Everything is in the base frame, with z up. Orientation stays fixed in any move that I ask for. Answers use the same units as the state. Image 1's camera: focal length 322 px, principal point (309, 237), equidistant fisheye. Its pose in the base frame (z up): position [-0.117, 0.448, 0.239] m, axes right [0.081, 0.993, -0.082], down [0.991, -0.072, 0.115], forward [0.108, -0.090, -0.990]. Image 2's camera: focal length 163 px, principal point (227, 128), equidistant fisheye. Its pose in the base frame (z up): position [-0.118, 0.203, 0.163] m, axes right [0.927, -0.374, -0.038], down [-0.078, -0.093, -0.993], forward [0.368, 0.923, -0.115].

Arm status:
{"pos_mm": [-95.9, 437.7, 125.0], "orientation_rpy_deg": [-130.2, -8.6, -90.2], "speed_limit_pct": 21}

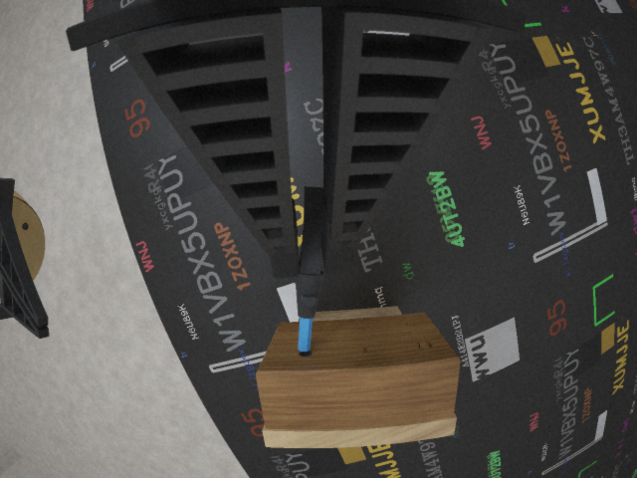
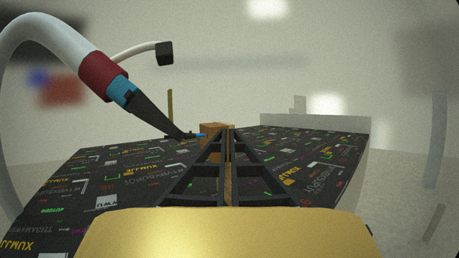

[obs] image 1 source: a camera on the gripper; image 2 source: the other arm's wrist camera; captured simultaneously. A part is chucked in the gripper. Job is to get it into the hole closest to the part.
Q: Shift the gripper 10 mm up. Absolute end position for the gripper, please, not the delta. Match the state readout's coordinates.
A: [-95.9, 437.7, 135.0]
